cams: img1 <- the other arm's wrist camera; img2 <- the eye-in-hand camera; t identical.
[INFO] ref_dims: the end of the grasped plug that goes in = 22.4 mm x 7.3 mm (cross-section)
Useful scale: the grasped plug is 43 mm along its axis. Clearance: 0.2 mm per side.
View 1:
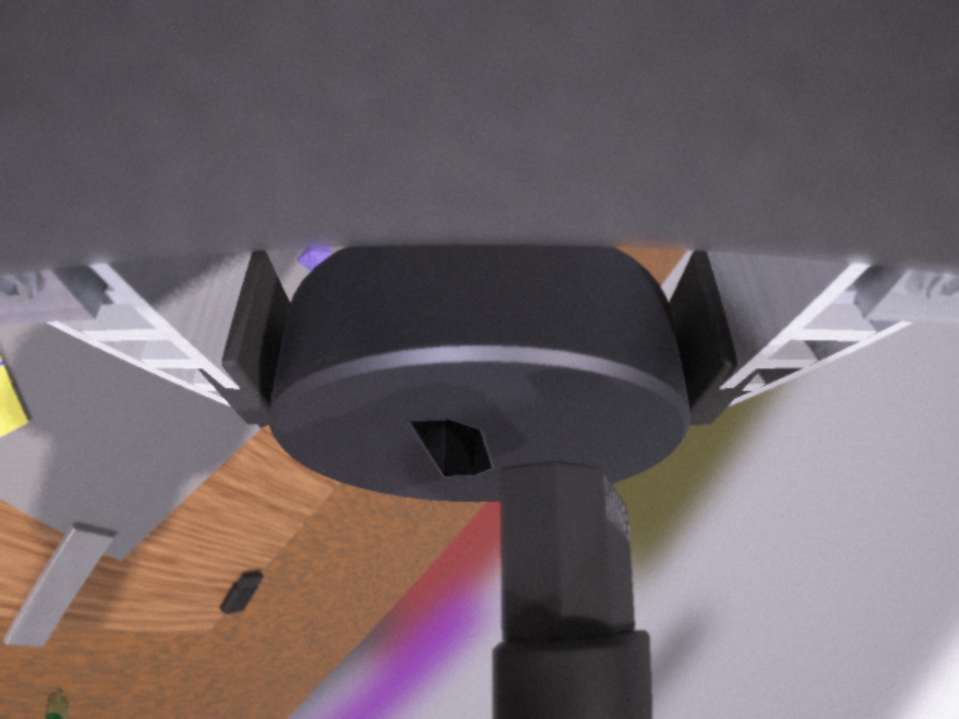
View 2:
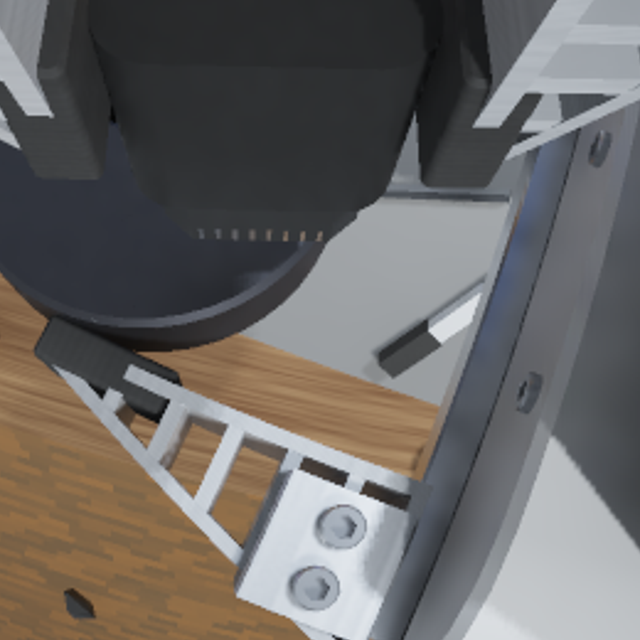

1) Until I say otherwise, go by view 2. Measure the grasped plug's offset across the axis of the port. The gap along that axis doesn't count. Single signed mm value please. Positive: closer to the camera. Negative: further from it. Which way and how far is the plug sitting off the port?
20.0

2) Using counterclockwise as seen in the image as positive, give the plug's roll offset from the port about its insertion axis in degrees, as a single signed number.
16

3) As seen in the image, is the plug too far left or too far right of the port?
Too far right

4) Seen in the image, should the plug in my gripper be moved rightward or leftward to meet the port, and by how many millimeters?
Leftward, 10.5 mm
